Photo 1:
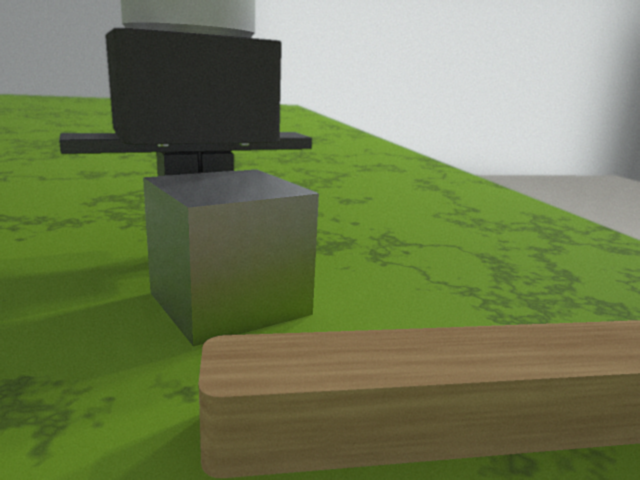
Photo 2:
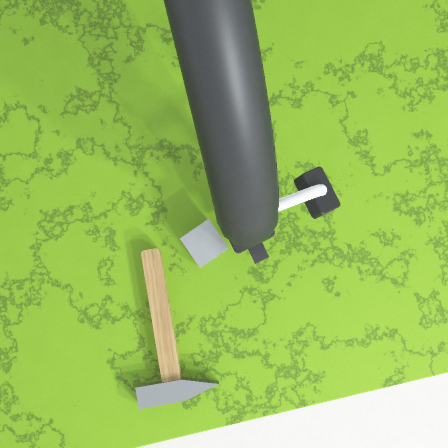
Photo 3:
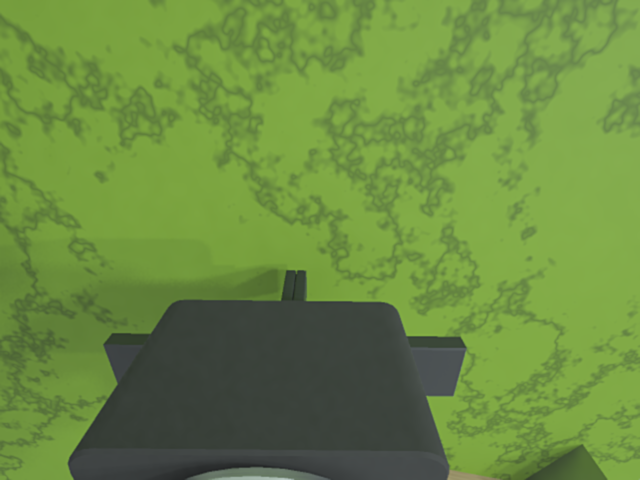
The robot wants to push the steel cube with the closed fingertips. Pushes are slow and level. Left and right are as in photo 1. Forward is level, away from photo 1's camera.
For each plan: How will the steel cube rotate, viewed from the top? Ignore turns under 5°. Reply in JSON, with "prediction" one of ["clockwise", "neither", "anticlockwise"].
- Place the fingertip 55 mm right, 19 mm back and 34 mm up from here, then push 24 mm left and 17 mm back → {"prediction": "anticlockwise"}
